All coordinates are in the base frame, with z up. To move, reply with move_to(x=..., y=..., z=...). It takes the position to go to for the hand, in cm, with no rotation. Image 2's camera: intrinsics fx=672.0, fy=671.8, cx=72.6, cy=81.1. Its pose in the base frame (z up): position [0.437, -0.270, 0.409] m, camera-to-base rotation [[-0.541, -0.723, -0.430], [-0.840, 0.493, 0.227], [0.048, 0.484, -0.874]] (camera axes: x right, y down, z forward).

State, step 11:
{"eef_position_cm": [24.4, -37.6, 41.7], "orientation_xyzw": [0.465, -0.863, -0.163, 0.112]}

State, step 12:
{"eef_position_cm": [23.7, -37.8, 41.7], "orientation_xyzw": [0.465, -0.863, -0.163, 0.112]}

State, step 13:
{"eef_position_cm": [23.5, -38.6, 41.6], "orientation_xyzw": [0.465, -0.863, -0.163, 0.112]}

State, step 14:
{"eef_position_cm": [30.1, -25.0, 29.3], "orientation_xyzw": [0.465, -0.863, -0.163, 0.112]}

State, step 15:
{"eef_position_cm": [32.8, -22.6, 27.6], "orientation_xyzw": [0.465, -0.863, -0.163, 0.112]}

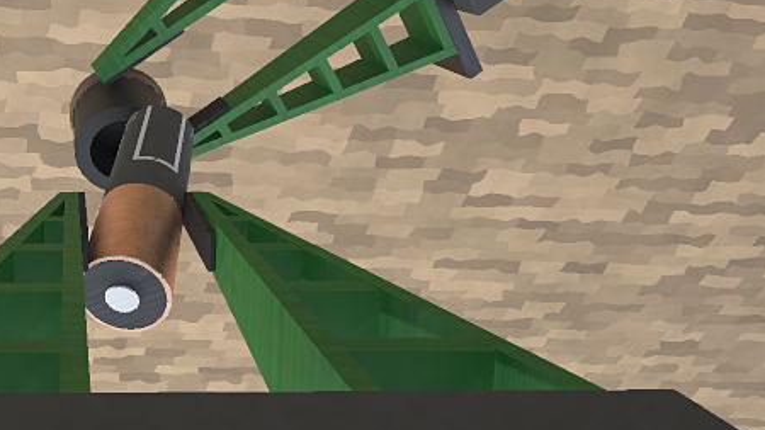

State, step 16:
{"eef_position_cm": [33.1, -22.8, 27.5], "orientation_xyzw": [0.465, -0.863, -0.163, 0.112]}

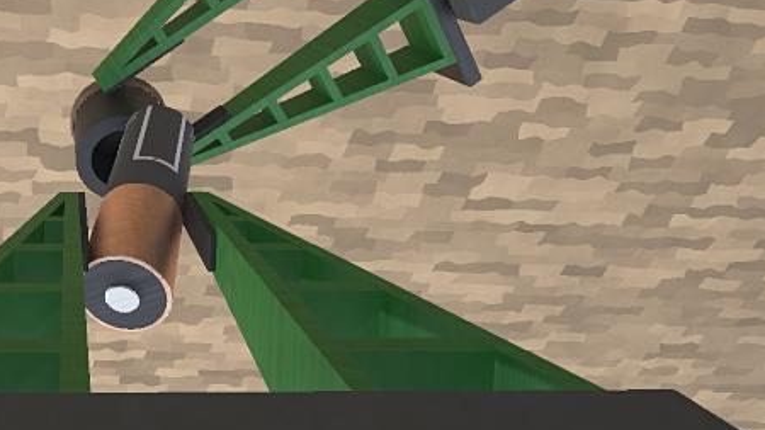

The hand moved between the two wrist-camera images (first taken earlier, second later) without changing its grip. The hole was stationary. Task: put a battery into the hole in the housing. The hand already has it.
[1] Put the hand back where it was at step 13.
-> move_to(x=23.5, y=-38.6, z=41.6)
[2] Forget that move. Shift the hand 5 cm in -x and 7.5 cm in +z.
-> move_to(x=28.1, y=-22.8, z=35.0)
